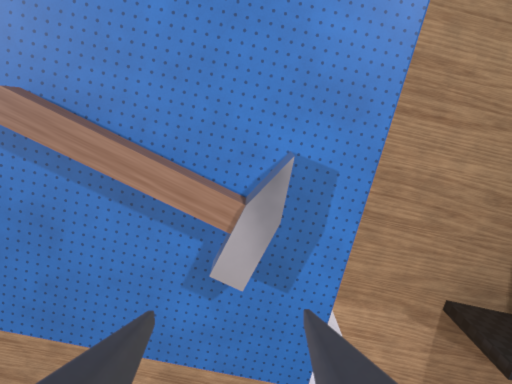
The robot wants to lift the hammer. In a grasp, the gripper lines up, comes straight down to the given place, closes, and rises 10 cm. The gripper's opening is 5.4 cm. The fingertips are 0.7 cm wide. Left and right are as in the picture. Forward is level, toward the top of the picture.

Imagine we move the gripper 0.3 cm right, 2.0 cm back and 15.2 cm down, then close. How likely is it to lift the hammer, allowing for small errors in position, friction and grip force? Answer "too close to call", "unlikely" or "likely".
too close to call

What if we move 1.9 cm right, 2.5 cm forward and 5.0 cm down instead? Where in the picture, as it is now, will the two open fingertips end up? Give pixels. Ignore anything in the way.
(218, 212) and (329, 211)

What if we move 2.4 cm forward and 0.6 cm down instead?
(154, 248) and (302, 247)

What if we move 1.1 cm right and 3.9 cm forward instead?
(180, 215) and (340, 213)

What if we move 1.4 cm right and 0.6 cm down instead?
(195, 308) and (338, 307)

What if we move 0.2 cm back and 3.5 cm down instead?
(176, 277) and (292, 276)

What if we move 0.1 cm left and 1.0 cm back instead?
(153, 342) and (299, 340)

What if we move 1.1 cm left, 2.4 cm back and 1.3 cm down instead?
(140, 349) and (269, 347)

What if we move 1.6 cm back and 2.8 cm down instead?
(174, 312) and (293, 311)
